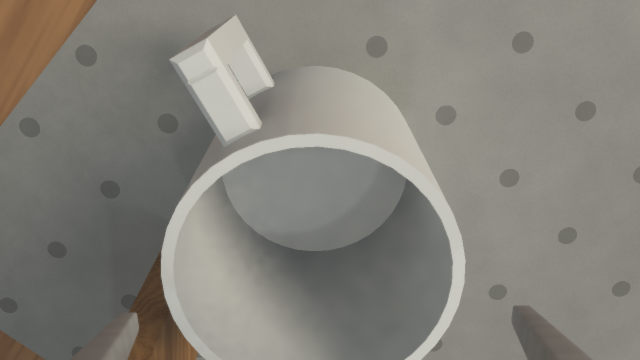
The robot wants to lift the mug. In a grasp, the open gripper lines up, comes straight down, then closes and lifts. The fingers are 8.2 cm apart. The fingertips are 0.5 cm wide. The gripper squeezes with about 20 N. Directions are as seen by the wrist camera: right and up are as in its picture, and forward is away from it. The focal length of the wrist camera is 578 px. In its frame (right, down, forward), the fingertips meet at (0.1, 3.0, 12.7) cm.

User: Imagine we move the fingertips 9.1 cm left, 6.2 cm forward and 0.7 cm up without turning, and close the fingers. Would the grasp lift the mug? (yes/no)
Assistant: no

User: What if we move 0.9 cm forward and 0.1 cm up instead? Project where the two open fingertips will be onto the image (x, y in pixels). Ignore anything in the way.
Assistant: (150, 309) and (499, 302)

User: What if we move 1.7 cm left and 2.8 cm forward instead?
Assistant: (107, 295) and (413, 289)
